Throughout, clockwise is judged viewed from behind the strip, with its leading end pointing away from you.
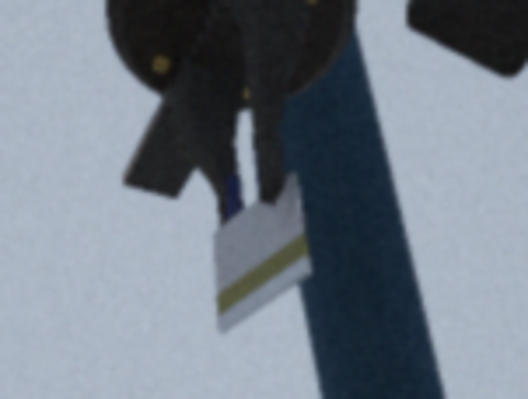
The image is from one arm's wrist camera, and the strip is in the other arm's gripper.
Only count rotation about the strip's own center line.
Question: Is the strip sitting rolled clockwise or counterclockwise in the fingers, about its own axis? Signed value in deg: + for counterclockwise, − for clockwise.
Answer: 18
